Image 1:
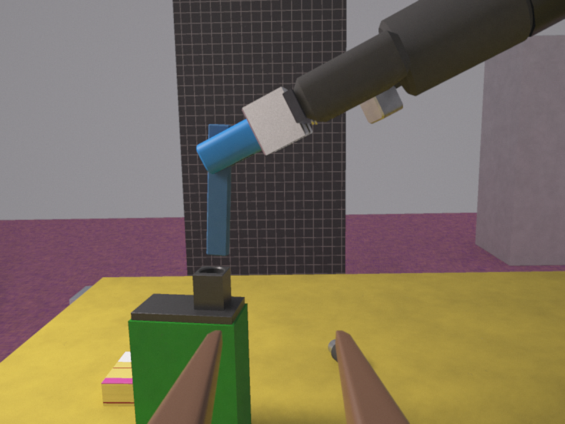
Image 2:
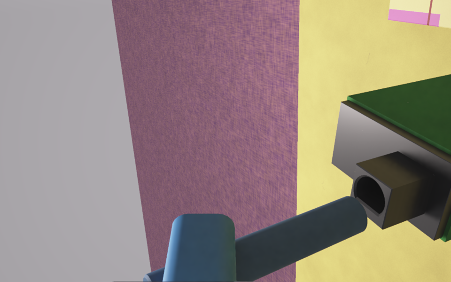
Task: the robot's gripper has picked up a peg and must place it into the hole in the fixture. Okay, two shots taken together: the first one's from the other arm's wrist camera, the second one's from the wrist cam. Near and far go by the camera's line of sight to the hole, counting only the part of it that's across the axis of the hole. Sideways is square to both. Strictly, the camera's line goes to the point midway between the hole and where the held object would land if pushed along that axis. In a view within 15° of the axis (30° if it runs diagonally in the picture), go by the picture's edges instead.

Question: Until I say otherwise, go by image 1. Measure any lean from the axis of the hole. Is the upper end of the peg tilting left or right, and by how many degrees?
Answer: Right, 3 degrees
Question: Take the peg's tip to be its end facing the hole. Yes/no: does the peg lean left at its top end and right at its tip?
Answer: no
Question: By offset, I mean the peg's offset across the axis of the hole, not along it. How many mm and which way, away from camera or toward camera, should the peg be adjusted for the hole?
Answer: 3 mm away from the camera.
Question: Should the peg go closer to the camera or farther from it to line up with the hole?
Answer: Farther
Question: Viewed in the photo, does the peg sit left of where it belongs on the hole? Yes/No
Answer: No
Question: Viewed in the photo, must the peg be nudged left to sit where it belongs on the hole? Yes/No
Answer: Yes
